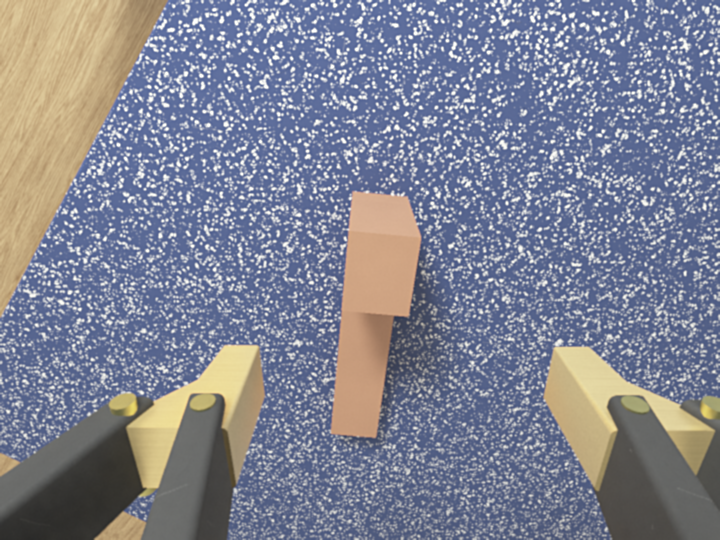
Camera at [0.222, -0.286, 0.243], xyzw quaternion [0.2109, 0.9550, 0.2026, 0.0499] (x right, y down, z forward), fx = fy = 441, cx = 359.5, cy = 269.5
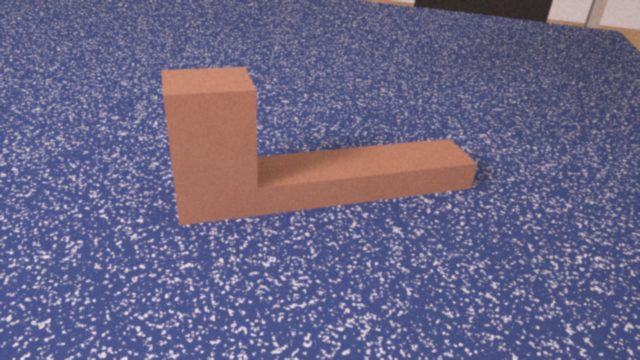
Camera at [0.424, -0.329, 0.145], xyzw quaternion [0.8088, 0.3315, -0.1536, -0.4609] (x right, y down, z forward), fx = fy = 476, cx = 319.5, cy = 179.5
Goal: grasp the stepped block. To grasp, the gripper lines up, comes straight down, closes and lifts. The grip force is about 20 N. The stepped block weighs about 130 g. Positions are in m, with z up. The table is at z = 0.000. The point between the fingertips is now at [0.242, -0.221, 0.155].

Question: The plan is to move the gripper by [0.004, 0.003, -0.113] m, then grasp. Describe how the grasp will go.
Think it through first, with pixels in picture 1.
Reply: Open fingertips: [307, 234] and [452, 234]
Their height above the table: 0.042 m
Way in: clear.
The fingers overlap it by 0.025 m from their tips.
Width at the pads: 0.032 m
Once gripped, the pads press on it about 5° from head-on.
Weight: about 130 g
Center of mass: [370, 299], 0.046 m horizontally from the middle of where it's gripped
The pads can hold that.
Answer: It's held firmly, and lifts cleanly.

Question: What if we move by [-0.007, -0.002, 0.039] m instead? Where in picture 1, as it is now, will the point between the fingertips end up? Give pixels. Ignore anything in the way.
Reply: [462, 501]

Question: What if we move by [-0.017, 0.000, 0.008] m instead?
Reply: [481, 369]

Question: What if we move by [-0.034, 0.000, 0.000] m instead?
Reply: [541, 322]

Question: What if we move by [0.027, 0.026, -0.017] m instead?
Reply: [351, 429]
